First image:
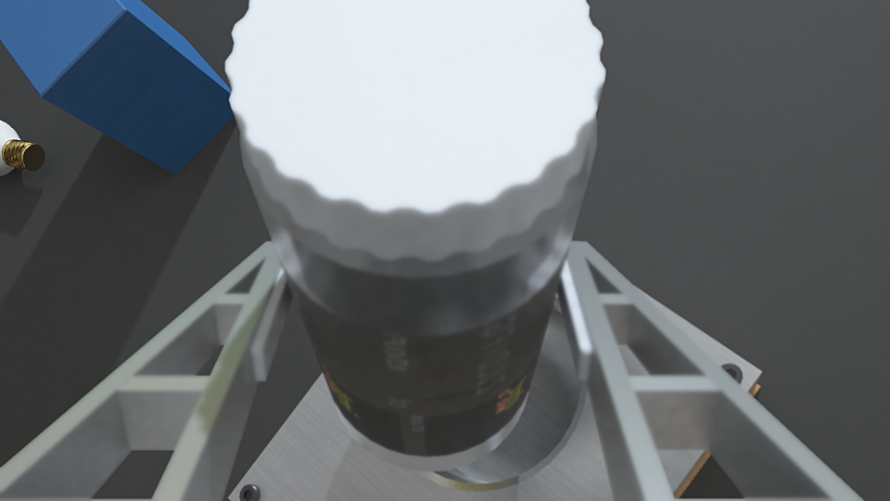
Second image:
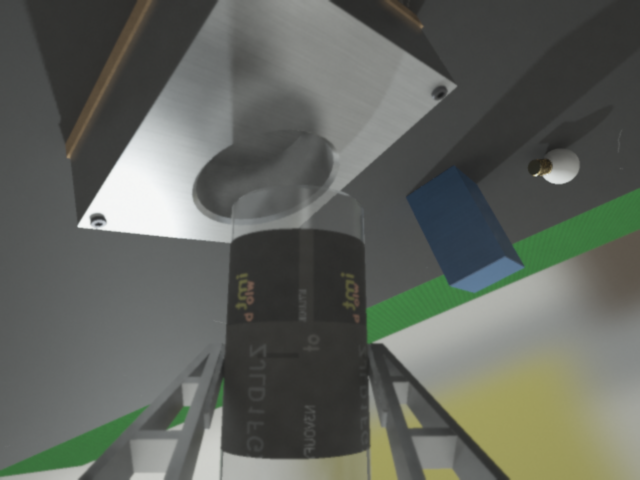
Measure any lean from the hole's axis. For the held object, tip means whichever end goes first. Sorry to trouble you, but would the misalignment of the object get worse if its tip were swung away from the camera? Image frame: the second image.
No
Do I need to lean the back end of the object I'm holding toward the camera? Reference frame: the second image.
Yes.
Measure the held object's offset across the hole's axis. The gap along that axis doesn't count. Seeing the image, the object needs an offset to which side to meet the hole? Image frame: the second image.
The left
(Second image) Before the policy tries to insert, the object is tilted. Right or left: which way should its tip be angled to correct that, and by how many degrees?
Left, 19 degrees
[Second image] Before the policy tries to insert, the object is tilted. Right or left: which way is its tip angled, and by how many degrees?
Right, 19 degrees
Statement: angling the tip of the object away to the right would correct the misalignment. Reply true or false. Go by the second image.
false
